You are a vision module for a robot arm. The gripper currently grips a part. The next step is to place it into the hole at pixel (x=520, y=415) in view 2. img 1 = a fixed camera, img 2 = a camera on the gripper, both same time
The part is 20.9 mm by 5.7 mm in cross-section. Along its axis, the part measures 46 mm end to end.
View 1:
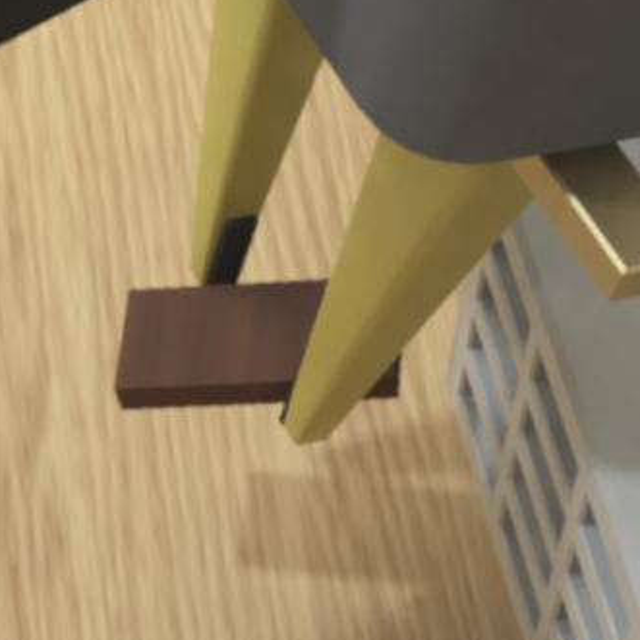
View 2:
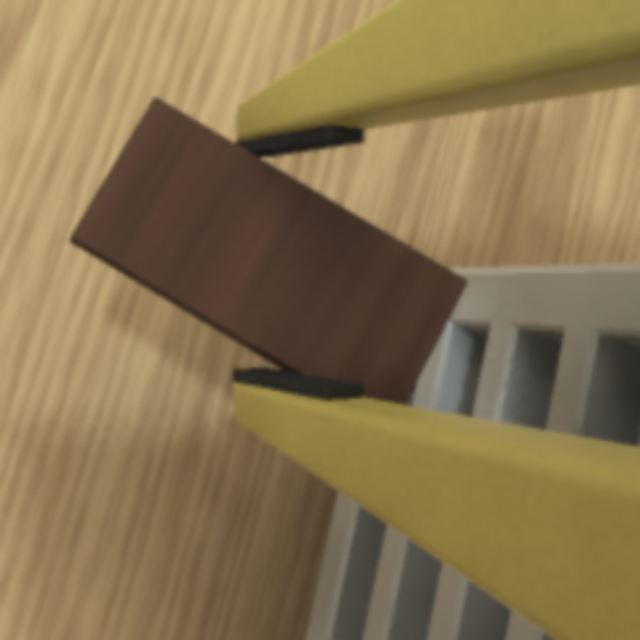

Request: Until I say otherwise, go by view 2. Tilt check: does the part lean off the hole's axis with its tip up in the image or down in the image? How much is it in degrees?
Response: down, 15°
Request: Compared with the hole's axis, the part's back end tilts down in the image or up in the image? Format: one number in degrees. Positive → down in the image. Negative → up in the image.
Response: -15
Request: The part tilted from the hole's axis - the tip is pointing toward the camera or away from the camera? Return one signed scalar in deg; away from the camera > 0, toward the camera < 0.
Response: -15
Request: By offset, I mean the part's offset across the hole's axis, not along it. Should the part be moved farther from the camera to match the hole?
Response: No
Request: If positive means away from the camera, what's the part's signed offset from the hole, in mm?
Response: +2 mm
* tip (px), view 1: (400, 336)
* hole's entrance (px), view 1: (496, 337)
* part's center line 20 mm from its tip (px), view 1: (278, 342)
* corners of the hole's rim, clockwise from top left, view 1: (482, 268), (517, 377), (511, 407), (476, 299)
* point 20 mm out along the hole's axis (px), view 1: (374, 352)
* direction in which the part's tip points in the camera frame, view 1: [0.97, -0.02, -0.25]
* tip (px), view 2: (421, 354)
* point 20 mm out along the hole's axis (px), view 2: (387, 377)
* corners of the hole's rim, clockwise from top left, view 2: (514, 327), (560, 330), (525, 512), (480, 497)
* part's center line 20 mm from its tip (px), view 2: (284, 272)
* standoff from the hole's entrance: 15 mm
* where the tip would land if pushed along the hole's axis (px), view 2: (515, 381)
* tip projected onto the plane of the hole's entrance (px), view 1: (489, 325)
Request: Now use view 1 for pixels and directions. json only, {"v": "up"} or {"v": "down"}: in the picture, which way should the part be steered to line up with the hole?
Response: {"v": "down"}
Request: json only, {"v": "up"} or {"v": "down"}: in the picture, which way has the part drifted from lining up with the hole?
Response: {"v": "up"}
